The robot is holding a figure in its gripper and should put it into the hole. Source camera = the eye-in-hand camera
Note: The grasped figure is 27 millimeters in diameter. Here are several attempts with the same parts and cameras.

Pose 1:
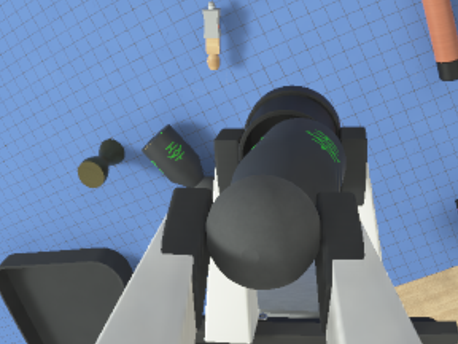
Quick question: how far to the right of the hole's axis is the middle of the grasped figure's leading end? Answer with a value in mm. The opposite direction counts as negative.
4.7
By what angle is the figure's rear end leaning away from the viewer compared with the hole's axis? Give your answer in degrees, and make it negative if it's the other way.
-4
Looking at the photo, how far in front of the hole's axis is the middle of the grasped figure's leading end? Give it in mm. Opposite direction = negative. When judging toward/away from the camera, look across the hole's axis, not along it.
1.9

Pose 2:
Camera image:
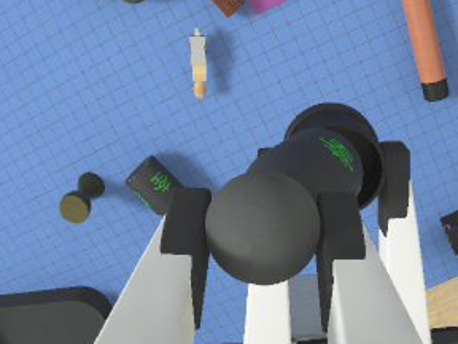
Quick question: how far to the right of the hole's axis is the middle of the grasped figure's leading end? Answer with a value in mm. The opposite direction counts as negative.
-5.7
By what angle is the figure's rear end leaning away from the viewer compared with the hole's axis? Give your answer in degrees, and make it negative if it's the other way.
-11
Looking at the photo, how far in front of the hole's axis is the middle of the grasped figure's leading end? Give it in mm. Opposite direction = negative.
3.4

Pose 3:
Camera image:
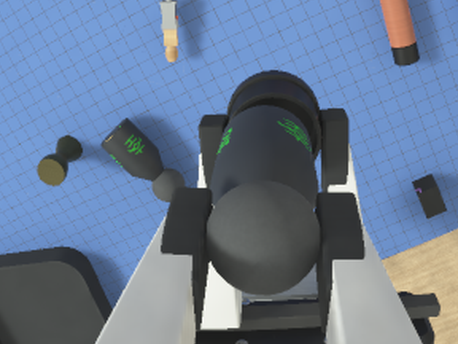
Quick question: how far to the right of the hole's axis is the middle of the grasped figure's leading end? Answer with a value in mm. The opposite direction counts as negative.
-2.5
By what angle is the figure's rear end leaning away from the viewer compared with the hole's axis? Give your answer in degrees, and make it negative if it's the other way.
0
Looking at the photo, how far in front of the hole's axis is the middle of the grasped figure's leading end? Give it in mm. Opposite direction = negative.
0.9

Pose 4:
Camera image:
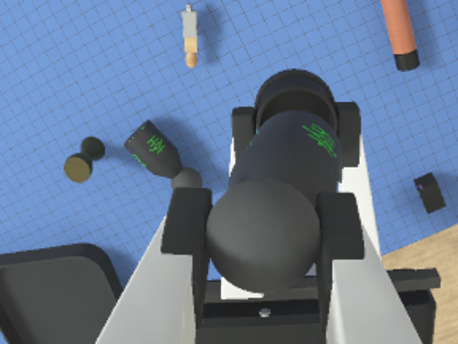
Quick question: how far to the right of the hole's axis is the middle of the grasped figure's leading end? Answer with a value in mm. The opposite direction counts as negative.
-1.3
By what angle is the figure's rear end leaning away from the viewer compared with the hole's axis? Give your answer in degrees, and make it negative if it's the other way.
-2
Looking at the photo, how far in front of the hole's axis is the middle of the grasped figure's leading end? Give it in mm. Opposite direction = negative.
4.0

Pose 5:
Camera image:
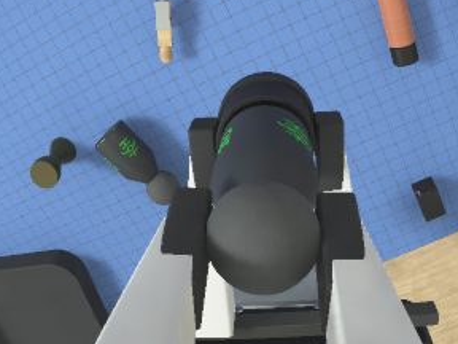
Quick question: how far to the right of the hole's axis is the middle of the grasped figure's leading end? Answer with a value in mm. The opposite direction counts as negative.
0.0
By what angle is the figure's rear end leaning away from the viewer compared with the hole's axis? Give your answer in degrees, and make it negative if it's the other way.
0
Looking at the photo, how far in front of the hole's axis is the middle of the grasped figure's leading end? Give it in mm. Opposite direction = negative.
0.0

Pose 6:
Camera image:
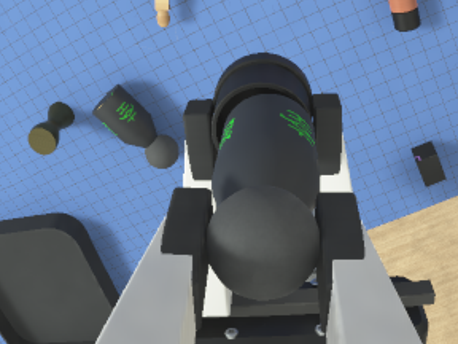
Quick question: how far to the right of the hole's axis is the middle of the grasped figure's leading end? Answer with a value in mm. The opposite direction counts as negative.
2.2
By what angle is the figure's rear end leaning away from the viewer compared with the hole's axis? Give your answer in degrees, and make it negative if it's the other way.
0
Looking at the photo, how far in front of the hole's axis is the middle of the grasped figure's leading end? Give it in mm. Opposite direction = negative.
-0.4

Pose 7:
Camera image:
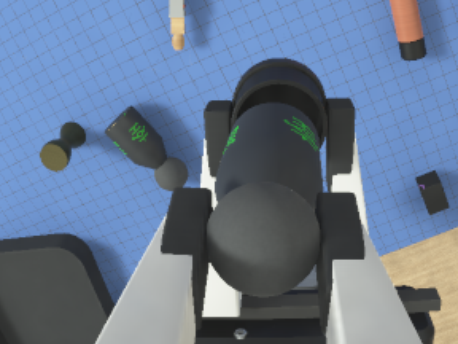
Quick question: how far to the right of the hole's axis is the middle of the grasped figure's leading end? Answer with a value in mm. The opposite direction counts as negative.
-1.5
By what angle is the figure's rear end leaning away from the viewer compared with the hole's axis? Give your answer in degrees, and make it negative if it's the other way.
1
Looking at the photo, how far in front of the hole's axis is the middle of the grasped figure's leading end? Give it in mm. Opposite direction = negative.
-2.2

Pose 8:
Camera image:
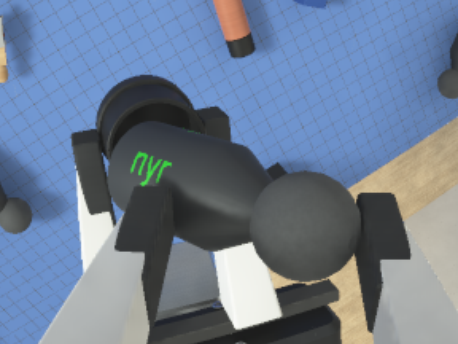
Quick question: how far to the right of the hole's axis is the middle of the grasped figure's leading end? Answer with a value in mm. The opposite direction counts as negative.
-5.8
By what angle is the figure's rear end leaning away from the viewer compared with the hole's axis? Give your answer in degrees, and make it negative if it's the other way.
11
